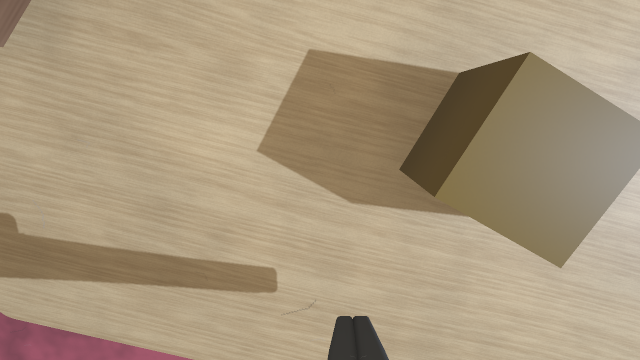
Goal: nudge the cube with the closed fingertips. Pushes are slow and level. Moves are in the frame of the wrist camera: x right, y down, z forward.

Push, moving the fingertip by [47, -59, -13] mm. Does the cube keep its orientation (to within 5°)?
Yes
